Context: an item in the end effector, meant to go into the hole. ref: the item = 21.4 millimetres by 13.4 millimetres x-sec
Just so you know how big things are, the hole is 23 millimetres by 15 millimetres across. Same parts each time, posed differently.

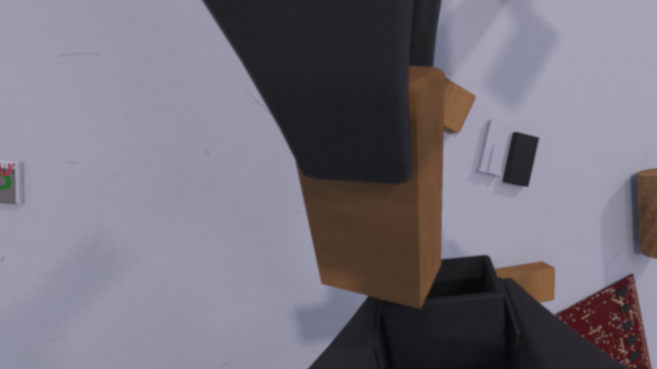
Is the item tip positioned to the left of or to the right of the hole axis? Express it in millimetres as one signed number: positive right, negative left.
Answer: -12.5

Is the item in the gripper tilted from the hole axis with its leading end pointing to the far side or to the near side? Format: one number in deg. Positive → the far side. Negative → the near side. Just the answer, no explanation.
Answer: +10

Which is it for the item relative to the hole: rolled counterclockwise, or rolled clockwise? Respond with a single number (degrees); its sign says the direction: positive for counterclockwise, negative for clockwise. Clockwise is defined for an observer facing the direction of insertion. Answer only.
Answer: -20

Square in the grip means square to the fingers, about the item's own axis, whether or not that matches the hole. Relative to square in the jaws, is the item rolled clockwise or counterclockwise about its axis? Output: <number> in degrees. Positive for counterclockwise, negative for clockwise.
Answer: -11

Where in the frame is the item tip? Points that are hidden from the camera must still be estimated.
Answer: (383, 277)

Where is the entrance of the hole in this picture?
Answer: (440, 277)

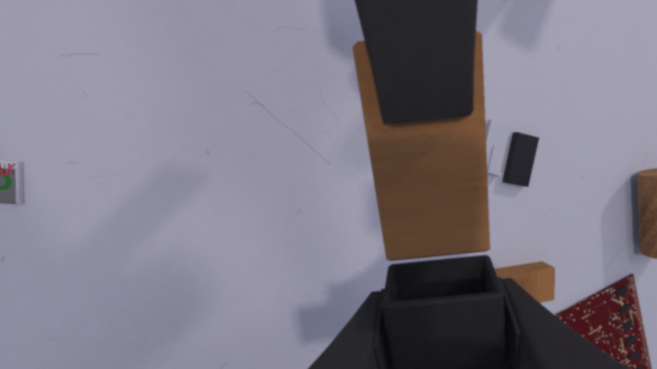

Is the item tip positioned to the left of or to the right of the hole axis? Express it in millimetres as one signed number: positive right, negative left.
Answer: 0.0

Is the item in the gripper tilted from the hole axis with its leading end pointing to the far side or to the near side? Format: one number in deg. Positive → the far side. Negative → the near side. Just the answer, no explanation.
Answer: 0

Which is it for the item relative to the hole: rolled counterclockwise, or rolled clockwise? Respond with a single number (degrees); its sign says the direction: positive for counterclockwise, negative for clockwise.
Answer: 0

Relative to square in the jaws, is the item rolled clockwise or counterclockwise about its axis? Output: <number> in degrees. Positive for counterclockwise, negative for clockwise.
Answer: 0

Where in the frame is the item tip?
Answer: (437, 243)

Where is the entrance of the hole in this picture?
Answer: (440, 277)

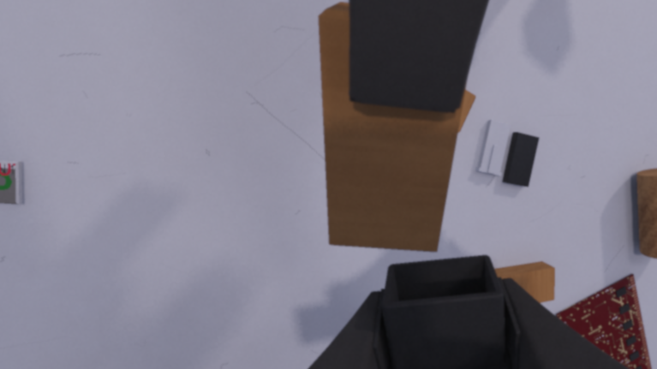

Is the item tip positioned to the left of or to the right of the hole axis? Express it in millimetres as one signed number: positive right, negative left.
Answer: -10.8

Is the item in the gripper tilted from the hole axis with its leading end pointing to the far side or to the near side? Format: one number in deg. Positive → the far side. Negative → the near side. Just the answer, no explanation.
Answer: +14

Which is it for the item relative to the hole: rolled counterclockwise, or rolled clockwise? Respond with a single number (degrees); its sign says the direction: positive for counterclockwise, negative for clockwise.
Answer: +1

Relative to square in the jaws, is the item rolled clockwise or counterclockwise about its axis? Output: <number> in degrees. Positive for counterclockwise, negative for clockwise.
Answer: -6

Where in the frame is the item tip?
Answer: (385, 231)

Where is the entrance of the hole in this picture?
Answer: (440, 277)

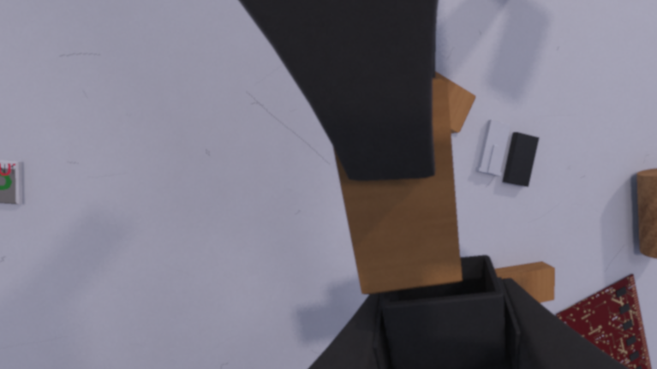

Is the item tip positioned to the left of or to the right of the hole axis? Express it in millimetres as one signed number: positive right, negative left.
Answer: -6.6

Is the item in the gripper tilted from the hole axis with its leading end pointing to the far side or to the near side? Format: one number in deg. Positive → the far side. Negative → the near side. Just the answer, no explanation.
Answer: 0

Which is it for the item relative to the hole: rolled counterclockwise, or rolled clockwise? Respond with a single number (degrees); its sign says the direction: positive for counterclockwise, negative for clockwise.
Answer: +4

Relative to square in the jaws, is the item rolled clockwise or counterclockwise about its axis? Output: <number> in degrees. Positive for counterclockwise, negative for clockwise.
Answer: +9

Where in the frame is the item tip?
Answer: (411, 273)

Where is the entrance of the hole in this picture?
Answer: (440, 277)

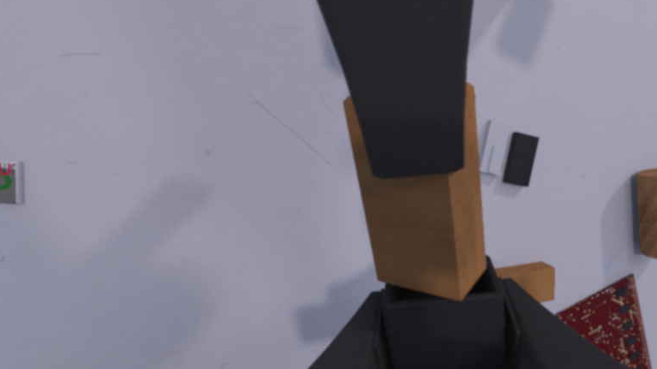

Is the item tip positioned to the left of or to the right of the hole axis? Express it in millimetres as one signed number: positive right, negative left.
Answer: -1.9

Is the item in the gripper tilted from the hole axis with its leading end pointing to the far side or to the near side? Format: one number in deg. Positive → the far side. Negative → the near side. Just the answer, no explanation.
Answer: 0

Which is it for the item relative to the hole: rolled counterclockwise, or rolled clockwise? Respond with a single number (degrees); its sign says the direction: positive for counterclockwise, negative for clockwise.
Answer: -32

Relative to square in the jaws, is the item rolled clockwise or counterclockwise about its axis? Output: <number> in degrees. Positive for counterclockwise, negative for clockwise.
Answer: -32

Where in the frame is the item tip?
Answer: (432, 277)

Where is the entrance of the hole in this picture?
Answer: (440, 277)

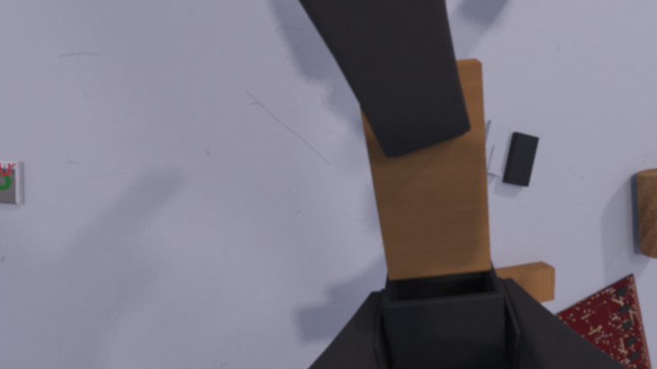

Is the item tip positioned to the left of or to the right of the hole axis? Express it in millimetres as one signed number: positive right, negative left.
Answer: 0.0

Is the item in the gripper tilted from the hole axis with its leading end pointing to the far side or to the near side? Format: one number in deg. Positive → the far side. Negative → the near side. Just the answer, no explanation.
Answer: 0

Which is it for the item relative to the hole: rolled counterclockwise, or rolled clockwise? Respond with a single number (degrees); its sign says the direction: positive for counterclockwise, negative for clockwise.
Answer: 0

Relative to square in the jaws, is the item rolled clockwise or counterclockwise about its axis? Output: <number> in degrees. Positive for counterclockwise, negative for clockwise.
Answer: 0

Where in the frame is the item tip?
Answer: (438, 261)

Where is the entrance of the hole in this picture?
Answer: (440, 277)
